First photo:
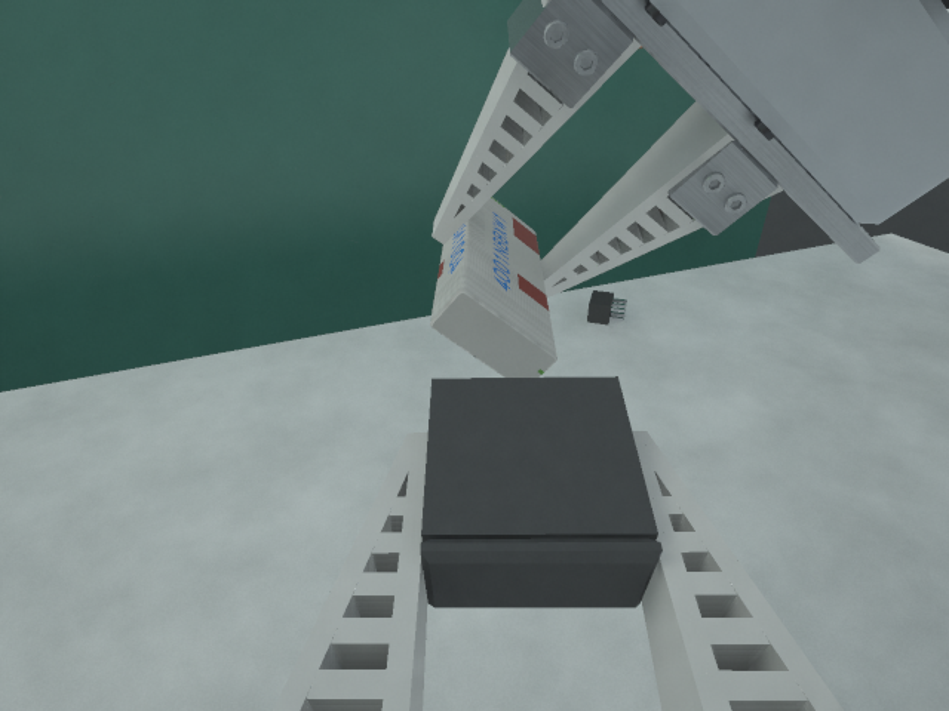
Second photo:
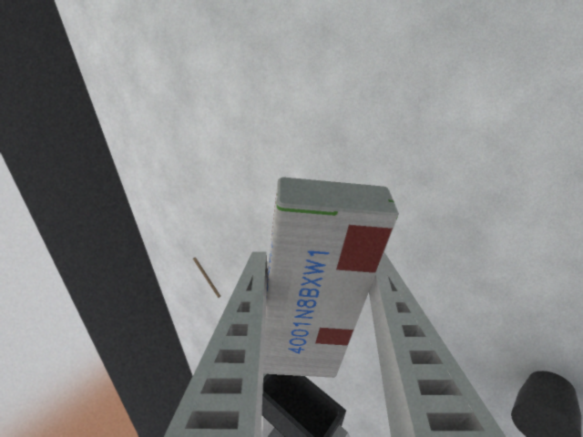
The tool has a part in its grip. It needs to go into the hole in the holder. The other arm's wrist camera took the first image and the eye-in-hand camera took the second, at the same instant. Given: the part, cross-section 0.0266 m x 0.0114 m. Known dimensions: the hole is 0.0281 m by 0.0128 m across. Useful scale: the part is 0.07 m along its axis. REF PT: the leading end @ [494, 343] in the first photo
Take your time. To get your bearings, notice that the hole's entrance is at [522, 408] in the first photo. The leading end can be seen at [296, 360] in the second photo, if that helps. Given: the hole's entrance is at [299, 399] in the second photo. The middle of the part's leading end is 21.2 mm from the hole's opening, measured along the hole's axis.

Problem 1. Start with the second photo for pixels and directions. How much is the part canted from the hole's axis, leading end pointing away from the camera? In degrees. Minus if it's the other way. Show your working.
If it were straight, the part would be seen about 23° from end-on
It's seen about 31° from end-on
Its rear end leans 31 - 23 = 8° farther from the camera, so its leading end points closer to the camera
=> -8
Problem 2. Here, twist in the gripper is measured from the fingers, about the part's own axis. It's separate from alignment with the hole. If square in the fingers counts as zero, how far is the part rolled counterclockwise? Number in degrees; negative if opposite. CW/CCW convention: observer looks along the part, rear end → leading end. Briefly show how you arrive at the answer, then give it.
Across its leading end, its midline runs from [259, 358] to [333, 362]
Square in the fingers, that would run from [259, 357] to [333, 362]
So it's rolled about 0°
=> 0
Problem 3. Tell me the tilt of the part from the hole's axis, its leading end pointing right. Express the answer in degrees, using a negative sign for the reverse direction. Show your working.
Leading end at [296, 360]
50 mm back along its center line: [321, 257]
If it were straight, that would be at [297, 274]
The difference has a component of 25.1 px right
At about 3.98 px/mm, that's 25.1 / 3.98 = 6.3 mm
Its rear end leans asin(6.3 / 50) = 7° that way, so its leading end points left
=> -7
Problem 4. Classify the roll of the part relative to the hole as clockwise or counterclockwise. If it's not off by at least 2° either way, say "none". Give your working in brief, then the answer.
Across its leading end, its midline runs from [259, 358] to [333, 362]
Matched to the hole, that would run from [269, 337] to [327, 385]
So it's rolled about 40° counterclockwise
=> counterclockwise
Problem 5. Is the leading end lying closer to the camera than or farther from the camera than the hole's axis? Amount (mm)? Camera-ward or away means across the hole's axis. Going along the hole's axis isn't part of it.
farther, 5.6 mm
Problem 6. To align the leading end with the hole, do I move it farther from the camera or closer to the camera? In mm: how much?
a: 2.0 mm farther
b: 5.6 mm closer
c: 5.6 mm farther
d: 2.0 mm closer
b
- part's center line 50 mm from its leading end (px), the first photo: [493, 246]
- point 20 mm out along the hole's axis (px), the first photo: [516, 333]
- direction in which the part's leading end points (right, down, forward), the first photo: [-0.04, 0.55, -0.84]
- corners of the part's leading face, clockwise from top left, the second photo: [260, 344], [332, 348], [335, 377], [258, 372]
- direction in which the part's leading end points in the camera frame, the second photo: [-0.11, 0.78, 0.61]
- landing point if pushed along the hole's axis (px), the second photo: [296, 383]
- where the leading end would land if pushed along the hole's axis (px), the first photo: [498, 422]
